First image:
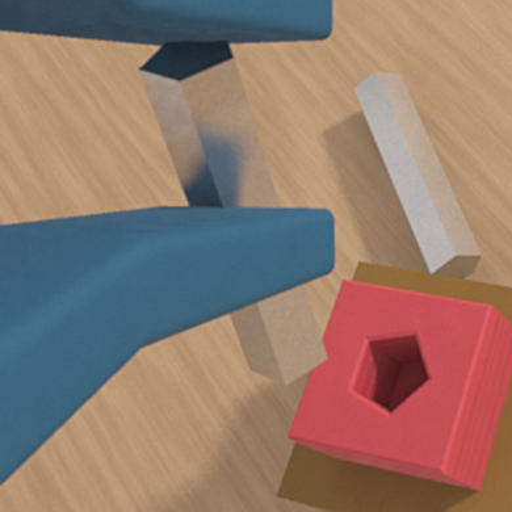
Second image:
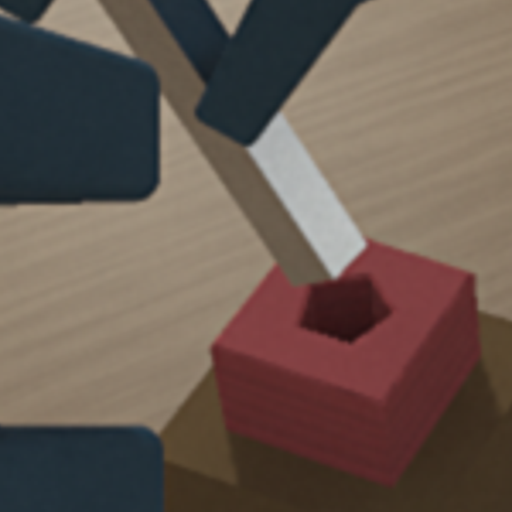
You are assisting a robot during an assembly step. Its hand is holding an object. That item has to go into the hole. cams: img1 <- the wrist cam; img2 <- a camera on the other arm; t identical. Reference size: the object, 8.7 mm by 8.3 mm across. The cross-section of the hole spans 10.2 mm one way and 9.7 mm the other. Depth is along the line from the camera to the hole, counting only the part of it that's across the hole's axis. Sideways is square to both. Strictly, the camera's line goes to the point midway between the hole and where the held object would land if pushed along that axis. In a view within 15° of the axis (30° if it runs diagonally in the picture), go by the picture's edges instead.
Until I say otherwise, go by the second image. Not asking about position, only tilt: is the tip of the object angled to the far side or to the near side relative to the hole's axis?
near side
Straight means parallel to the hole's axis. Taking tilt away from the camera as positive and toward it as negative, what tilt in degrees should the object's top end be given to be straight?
-18°
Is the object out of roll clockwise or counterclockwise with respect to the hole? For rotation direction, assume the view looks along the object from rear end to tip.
counterclockwise
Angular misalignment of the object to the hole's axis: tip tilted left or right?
right
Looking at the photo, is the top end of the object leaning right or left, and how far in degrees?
Left, 23°
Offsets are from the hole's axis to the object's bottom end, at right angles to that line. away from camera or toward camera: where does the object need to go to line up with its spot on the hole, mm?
away from camera, 6.4 mm
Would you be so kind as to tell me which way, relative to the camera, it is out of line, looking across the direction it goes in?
Toward the camera
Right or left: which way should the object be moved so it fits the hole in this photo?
right
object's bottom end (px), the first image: (290, 355)
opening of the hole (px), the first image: (389, 370)
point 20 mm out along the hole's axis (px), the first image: (319, 325)
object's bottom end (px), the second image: (328, 260)
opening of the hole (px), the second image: (344, 307)
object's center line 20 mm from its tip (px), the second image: (226, 107)
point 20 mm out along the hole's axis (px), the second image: (326, 174)
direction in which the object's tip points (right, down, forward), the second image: [0.40, 0.75, 0.53]
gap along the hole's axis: 13.9 mm
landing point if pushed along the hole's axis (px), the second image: (340, 350)
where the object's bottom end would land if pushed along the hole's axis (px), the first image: (341, 383)
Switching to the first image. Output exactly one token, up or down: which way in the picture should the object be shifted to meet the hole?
up
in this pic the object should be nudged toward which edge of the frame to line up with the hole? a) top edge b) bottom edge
a
